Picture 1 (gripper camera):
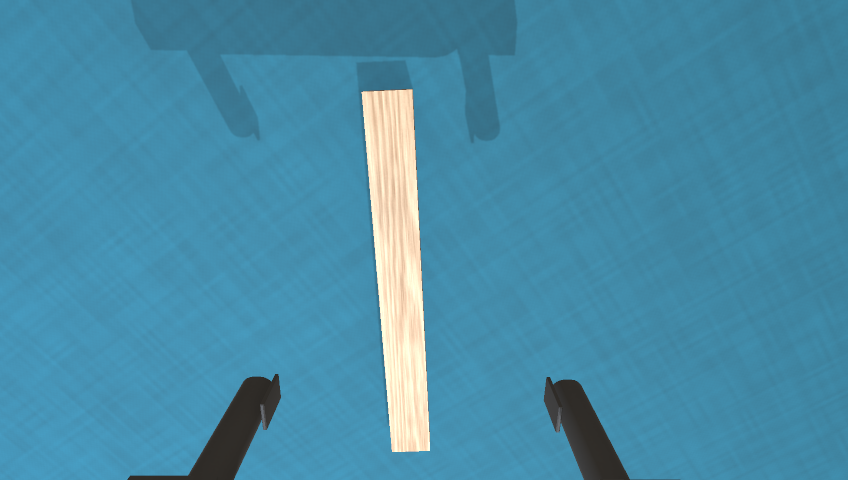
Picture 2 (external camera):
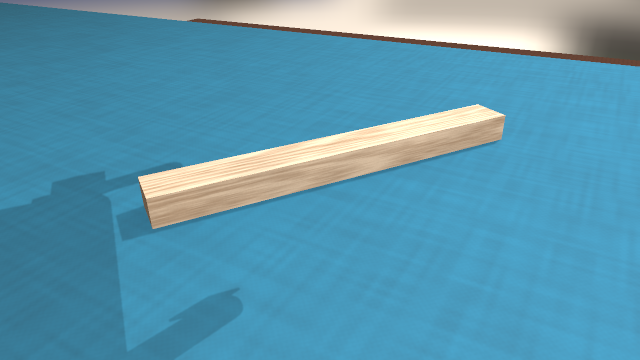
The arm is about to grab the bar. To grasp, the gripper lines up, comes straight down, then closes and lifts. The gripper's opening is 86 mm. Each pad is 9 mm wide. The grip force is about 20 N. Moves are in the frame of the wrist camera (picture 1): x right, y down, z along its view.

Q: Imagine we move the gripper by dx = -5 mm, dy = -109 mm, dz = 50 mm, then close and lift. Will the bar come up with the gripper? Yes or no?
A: Yes
